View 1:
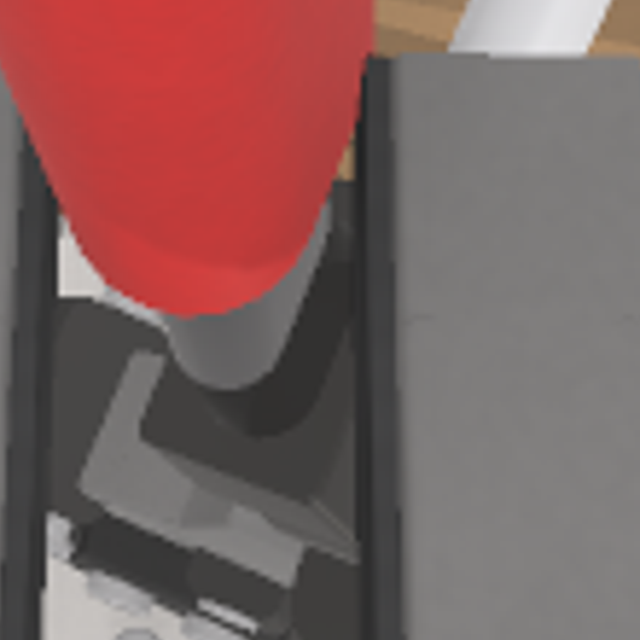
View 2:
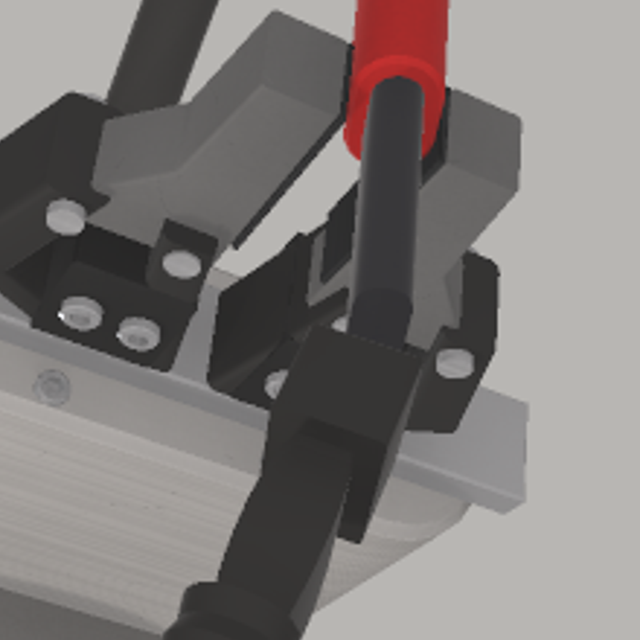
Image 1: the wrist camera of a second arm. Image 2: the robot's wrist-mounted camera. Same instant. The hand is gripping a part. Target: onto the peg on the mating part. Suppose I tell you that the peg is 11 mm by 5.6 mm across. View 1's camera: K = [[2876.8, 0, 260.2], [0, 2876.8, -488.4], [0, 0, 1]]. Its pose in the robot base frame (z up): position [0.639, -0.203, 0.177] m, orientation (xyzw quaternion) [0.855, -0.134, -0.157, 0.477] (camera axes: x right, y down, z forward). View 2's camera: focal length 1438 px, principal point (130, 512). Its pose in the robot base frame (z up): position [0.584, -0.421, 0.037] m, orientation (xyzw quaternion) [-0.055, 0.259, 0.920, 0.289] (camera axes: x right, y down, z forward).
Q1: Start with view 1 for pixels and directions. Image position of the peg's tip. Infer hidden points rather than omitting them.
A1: (248, 275)

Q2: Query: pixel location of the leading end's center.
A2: (283, 321)

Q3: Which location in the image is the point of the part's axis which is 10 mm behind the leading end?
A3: (332, 375)

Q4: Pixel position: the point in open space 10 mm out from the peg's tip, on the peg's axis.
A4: (255, 314)

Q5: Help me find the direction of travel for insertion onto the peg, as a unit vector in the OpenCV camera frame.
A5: [-0.03, -0.44, -0.90]

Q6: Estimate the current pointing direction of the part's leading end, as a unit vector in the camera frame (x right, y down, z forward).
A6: [-0.27, -0.52, -0.81]

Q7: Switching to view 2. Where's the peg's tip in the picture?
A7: (377, 328)

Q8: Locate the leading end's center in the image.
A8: (355, 394)

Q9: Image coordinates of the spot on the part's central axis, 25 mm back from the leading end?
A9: (257, 612)

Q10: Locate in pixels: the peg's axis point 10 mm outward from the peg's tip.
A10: (371, 410)

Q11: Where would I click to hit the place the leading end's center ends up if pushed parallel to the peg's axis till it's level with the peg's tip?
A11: (361, 326)

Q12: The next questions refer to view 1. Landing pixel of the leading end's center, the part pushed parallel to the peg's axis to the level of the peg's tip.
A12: (278, 289)

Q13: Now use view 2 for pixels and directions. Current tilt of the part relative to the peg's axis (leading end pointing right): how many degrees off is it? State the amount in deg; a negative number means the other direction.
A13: 15

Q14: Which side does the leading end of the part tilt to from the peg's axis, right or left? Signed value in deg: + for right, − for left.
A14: 15

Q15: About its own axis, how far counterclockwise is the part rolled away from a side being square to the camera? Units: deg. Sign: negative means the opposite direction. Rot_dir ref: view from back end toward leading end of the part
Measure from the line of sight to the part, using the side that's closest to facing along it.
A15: 7
